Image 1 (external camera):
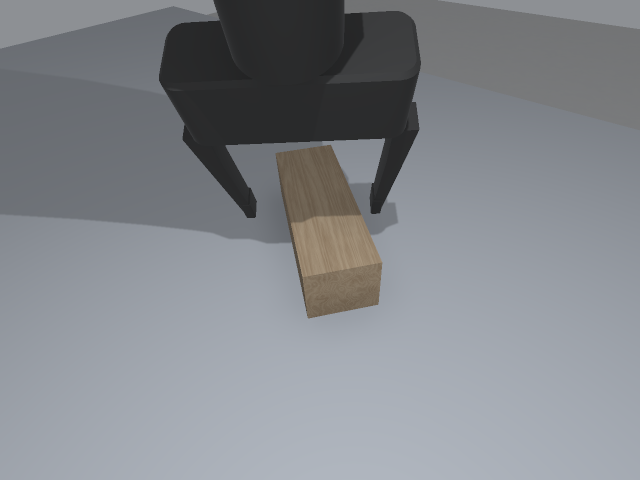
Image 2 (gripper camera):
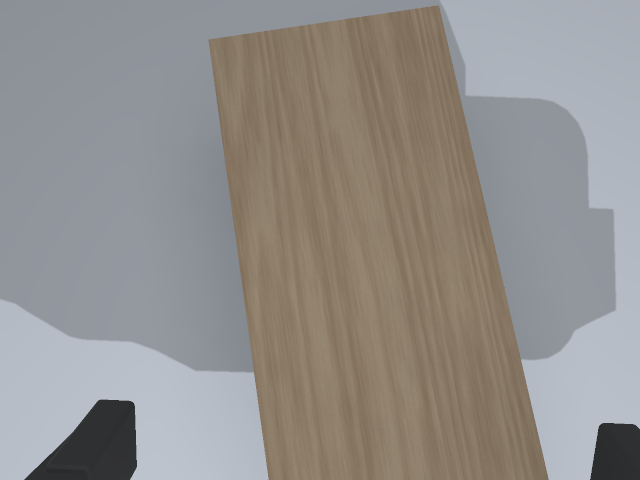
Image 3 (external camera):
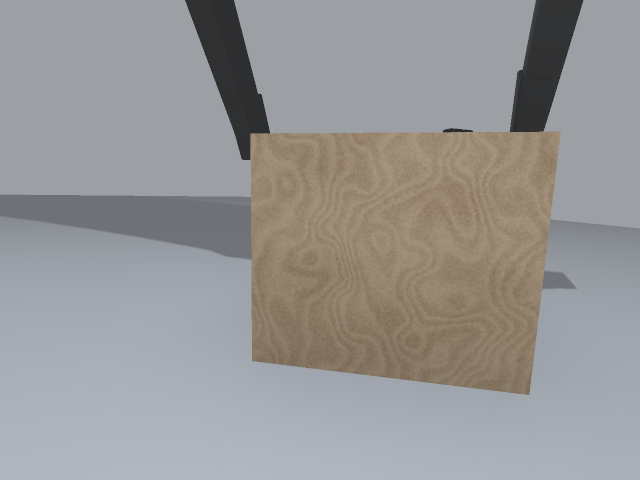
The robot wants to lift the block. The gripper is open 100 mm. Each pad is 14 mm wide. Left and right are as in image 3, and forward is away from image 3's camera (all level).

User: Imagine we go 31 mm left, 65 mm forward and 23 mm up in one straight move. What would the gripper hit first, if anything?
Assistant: Nothing
